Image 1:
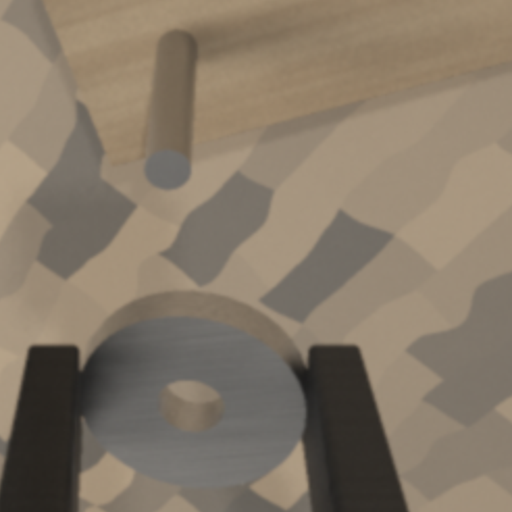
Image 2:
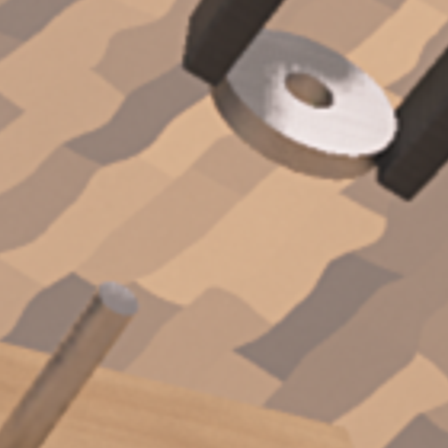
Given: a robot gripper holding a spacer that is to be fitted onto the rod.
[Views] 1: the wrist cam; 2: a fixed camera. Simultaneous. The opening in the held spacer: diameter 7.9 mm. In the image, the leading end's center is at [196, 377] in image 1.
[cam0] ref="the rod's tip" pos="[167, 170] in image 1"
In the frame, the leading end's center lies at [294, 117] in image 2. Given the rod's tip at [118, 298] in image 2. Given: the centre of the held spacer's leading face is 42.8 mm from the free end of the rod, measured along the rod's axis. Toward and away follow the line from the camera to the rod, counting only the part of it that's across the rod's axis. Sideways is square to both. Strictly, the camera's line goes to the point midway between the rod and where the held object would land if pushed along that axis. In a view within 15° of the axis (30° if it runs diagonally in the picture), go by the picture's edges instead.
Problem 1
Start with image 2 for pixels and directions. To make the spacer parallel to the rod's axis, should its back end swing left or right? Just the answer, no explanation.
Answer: Right

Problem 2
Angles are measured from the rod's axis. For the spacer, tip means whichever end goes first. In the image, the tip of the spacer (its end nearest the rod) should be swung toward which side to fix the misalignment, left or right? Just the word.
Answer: left

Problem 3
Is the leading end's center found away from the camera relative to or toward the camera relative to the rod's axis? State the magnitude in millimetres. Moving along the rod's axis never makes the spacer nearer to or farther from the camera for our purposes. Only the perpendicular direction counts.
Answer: 0 mm
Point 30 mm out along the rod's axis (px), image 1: [157, 297]
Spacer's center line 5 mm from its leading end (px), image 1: [190, 406]
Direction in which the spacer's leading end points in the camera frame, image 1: [0.16, -0.58, 0.80]
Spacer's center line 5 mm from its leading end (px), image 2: [309, 90]
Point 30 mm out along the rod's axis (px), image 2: [218, 156]
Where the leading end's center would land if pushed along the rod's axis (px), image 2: [148, 321]
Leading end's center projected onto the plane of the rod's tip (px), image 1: [203, 182]

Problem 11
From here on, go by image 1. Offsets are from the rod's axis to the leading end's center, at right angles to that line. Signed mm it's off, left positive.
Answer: -5 mm

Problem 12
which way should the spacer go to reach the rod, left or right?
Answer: left
